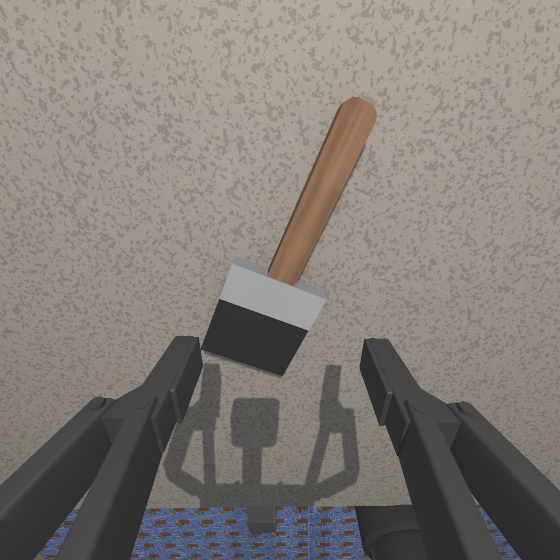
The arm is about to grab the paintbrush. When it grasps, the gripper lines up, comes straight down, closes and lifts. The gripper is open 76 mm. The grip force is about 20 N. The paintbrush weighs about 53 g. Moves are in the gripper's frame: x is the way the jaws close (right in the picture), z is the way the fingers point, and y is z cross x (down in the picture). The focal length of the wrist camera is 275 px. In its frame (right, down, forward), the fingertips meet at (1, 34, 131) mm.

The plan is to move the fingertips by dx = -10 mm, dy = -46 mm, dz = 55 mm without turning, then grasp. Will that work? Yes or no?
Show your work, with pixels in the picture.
Open fingertips: (200, 226) and (330, 227)
Their height above the table: 7 mm
Way in: clear.
The fingers overlap it by 5 mm from their tips.
Width at the pads: 19 mm
Once gripped, the pads press on it head-on.
Weight: about 53 g
Center of mass: (277, 285), 41 mm horizontally from the middle of where it's gripped
The pads can hold that.
Answer: Yes

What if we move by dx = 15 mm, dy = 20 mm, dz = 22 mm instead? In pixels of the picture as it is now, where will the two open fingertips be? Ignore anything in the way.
(241, 354) and (373, 355)

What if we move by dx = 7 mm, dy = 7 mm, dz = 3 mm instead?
(219, 359) and (373, 361)

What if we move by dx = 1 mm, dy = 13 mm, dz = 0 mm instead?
(206, 372) and (360, 373)

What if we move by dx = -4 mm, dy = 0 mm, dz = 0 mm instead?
(192, 351) and (352, 353)

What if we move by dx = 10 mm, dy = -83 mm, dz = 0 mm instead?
(201, 162) and (421, 164)
